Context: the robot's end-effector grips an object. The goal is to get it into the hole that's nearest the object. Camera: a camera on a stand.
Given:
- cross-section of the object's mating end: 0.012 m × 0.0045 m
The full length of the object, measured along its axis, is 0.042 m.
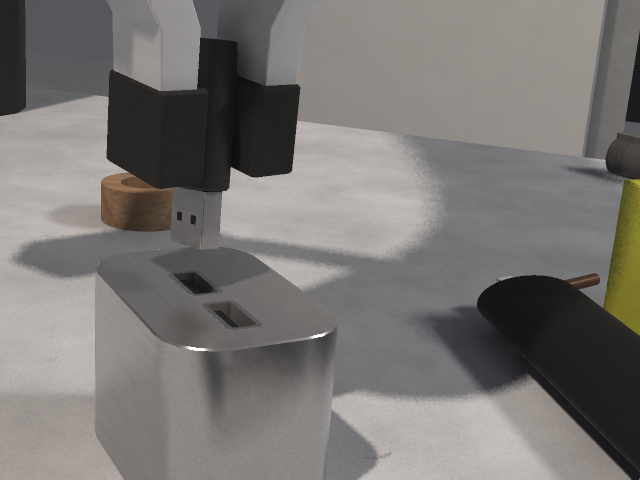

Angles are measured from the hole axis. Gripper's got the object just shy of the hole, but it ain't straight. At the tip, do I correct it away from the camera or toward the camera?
Away

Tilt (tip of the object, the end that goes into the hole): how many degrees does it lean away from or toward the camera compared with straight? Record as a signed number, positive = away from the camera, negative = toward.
-9°
